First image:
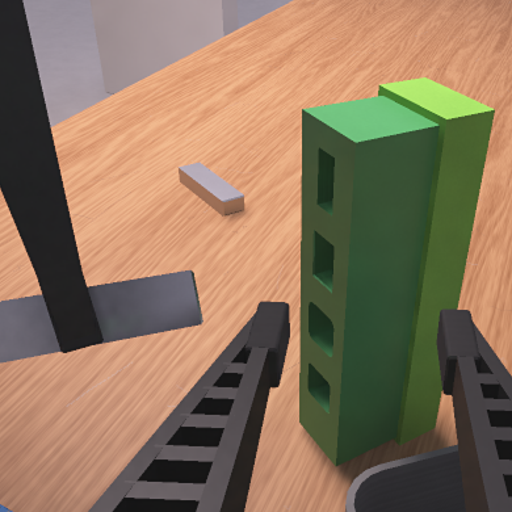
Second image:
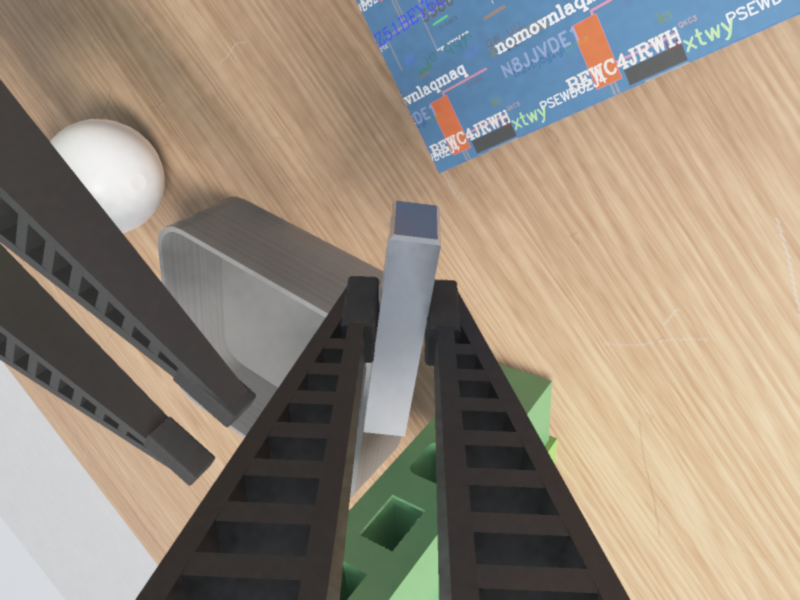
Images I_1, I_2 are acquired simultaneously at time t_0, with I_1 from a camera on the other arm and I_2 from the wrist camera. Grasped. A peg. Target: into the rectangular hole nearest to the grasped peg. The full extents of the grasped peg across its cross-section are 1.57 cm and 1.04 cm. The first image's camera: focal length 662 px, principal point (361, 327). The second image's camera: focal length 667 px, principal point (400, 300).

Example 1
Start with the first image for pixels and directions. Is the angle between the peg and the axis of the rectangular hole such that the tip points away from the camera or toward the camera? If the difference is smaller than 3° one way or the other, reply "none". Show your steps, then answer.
If it were straight, the peg would be seen about 73° from end-on
It's seen about 84° from end-on
Its back end leans 84 - 73 = 11° away from the camera, so its tip points toward the camera
=> Toward

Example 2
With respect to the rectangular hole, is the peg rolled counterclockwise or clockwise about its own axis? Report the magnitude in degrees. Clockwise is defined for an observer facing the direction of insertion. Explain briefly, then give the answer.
Across its tip, its midline runs from (192, 272) to (201, 320)
Matched to the rectangular hole, that would run from (194, 276) to (199, 316)
So it's rolled about 33° counterclockwise
=> 33° counterclockwise

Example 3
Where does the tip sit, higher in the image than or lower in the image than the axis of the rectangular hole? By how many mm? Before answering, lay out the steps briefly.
Tip at (196, 296), rectangular hole at (322, 261)
Gap along the axis ≈ 42.3 mm
Pushed straight in, it lands at (320, 259)
Its miss has a component of 2.9 px up in the image
Scale that way ≈ 3.14 px/mm
Offset = 2.9 / 3.14 = 0.9 mm
=> 0.9 mm higher

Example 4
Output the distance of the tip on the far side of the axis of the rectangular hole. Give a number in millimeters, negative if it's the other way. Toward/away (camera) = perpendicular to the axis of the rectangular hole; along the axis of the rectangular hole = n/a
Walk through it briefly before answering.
The first image: tip at (196, 296), rectangular hole at (322, 261)
The second image: tip at (385, 413), rectangular hole at (392, 522)
Let g be the gap along the axis, d the offset away from the first image's camera, and s the offset downward in the first image
s ≈ -0.9 mm
In the first image it looks 38.0 mm out along the axis: 0.89 g + 0.46 d = 38.0
In the second image it looks 1.2 mm across the axis (right is positive): 1.0 d + 0.05 s = 1.2
Solving: g = 42.1 mm, d = 1.2 mm
=> 1.2

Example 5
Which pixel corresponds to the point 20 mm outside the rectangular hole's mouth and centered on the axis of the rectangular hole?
(267, 278)

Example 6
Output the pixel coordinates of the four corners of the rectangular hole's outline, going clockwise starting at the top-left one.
(314, 231), (333, 247), (331, 291), (313, 274)

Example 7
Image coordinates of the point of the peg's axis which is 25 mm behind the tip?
(106, 312)

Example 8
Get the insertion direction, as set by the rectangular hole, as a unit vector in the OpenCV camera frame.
[0.82, -0.31, 0.49]

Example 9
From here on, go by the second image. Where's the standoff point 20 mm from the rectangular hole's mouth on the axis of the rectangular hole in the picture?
(387, 473)

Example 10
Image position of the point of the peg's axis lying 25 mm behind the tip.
(396, 341)

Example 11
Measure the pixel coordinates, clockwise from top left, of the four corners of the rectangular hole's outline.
(392, 496), (423, 510), (392, 550), (360, 533)

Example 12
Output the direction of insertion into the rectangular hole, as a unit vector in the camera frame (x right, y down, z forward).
[0.07, 0.86, 0.51]

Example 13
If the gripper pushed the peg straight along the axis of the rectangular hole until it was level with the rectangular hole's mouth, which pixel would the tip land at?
(396, 524)
